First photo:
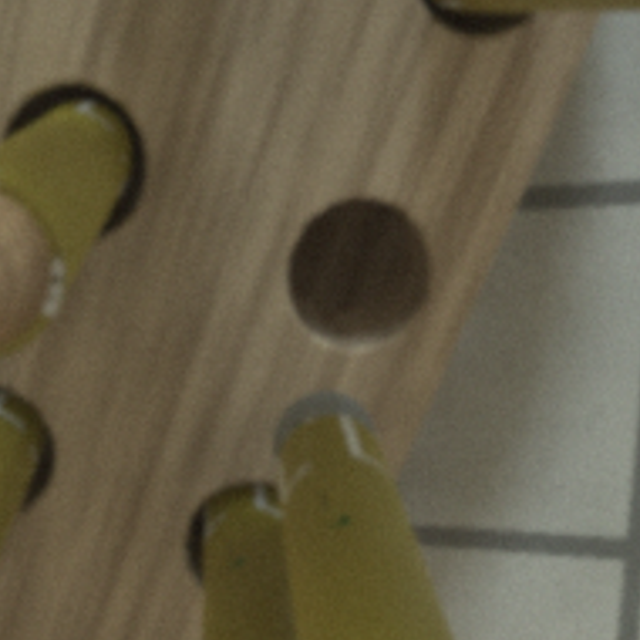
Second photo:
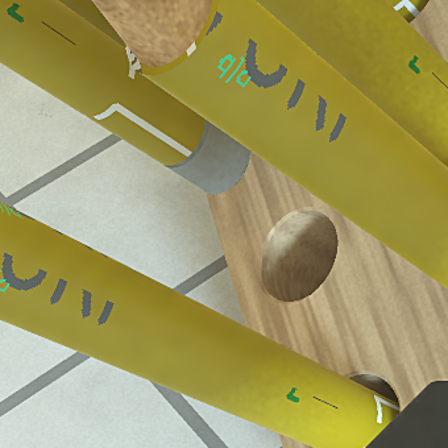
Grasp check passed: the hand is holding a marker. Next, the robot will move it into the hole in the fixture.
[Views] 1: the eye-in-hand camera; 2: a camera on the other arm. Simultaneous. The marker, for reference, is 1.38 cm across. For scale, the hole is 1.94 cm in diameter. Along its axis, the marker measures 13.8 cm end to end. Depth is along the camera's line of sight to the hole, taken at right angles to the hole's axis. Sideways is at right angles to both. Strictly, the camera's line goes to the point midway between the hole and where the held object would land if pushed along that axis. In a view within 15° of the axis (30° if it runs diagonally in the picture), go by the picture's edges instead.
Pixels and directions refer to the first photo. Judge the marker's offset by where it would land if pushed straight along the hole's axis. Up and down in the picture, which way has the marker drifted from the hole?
Down

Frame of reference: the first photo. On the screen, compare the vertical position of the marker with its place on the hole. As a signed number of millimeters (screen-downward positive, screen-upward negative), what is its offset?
+19.5 mm

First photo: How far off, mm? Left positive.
4.5 mm
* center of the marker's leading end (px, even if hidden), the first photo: x=323, y=440
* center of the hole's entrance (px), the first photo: x=358, y=275
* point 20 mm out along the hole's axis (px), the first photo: x=372, y=301
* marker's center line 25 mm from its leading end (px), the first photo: x=336, y=494
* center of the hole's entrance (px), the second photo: x=296, y=255
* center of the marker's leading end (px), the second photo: x=227, y=164
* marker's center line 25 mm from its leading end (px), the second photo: x=135, y=102
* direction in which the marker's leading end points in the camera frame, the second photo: [0.56, 0.23, 0.80]
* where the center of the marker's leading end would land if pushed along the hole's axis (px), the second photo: x=263, y=188
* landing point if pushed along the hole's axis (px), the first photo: x=318, y=419
